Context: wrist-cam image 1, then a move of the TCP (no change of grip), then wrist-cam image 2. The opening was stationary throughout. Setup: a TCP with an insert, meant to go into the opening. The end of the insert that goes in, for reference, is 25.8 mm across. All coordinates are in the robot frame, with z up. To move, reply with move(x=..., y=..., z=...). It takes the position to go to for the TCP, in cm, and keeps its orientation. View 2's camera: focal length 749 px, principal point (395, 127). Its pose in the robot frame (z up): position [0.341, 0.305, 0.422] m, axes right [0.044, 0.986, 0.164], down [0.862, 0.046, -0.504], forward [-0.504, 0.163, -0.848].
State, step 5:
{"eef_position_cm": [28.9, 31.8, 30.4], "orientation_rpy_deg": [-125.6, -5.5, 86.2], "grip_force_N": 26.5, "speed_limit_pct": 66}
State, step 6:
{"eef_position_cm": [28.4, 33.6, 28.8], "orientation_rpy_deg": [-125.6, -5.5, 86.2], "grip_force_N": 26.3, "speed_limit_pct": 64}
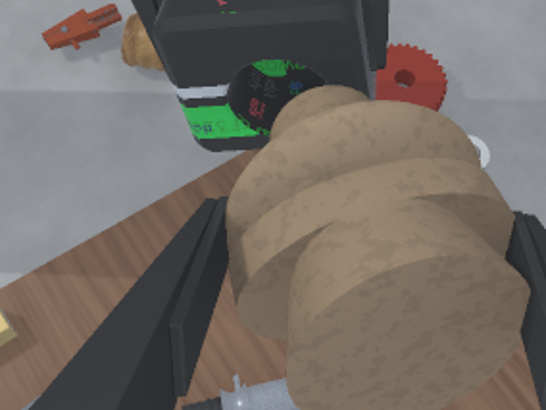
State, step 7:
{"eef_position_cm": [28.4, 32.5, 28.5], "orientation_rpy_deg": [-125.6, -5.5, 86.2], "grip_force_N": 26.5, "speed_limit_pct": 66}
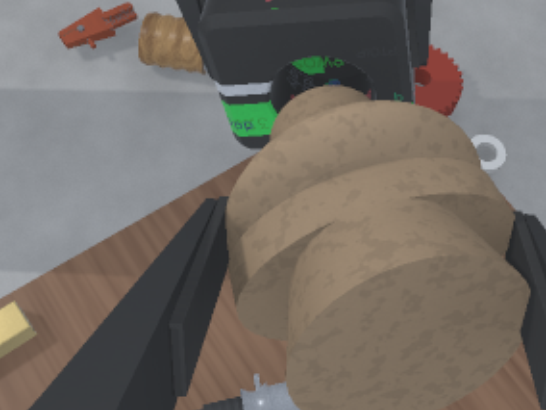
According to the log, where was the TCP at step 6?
[28.4, 33.6, 28.8]
